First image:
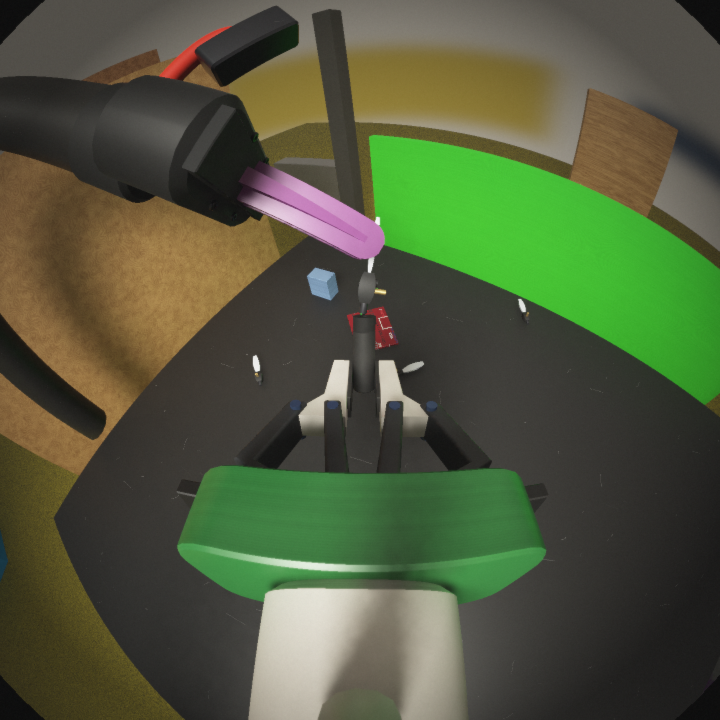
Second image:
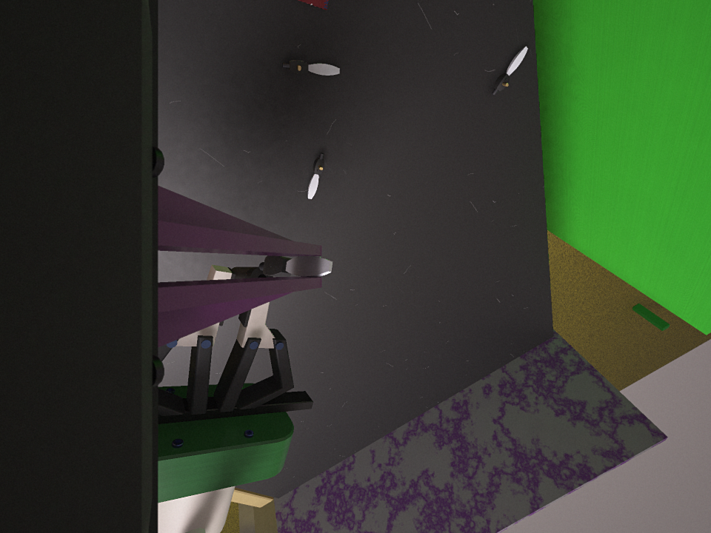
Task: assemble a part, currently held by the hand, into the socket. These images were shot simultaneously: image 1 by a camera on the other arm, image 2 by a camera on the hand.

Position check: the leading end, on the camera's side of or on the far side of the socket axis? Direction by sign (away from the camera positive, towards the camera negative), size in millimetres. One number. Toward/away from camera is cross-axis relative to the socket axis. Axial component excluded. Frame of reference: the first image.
5.6

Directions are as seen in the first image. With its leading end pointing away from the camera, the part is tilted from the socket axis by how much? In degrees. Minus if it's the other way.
-1.3

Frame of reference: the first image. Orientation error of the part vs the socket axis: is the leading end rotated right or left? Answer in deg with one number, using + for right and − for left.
-8.5

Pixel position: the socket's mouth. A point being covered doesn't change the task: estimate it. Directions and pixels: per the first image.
(364,316)

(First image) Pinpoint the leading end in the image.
(362,313)

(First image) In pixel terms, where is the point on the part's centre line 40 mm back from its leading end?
(375,232)

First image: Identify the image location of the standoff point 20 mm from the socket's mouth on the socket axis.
(364,273)

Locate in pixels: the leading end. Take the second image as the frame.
(262,266)

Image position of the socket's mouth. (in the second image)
(262,278)

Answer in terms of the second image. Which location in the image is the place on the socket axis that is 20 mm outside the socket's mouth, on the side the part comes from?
(279,280)

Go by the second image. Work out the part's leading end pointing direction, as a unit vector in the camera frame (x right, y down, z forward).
[-0.70, 0.00, 0.71]

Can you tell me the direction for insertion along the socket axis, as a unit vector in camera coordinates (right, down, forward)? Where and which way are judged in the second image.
[-0.59, 0.00, 0.81]

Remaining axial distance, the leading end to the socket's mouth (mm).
0.4 mm

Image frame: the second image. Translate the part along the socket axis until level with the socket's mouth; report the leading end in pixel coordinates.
(262,266)

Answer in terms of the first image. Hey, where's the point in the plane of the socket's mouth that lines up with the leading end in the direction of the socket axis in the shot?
(362,314)
